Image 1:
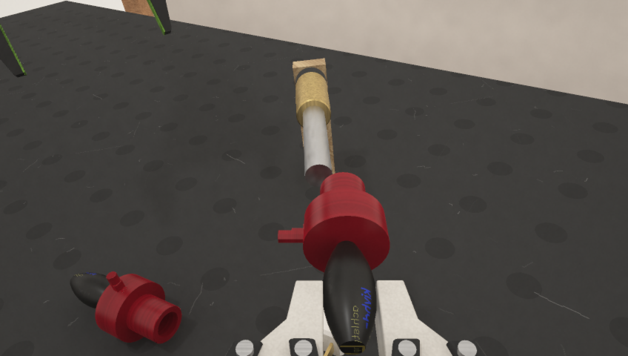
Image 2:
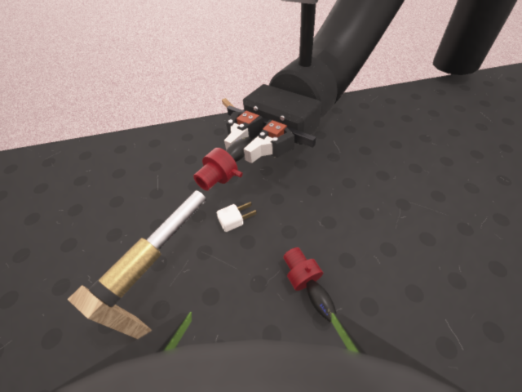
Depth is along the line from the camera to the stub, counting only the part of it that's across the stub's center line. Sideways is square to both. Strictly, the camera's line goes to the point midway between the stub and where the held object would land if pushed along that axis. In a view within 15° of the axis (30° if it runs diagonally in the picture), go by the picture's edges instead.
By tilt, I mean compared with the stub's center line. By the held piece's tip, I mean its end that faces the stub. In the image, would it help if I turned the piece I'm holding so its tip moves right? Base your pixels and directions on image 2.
Yes

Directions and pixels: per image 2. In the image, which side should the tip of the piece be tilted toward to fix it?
Right

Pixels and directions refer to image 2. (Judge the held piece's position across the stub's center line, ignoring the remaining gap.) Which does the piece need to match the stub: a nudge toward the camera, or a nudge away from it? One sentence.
It needs a nudge toward the camera.

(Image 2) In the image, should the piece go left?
No

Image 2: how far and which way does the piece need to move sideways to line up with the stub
7.6 mm right
